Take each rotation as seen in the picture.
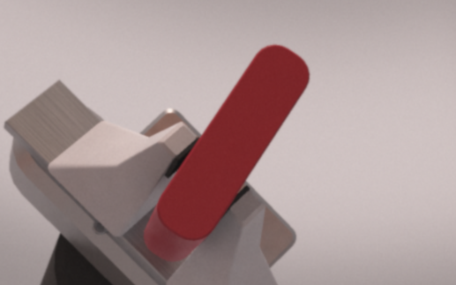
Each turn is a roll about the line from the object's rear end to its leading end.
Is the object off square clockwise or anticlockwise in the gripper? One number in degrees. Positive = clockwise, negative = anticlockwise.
-13
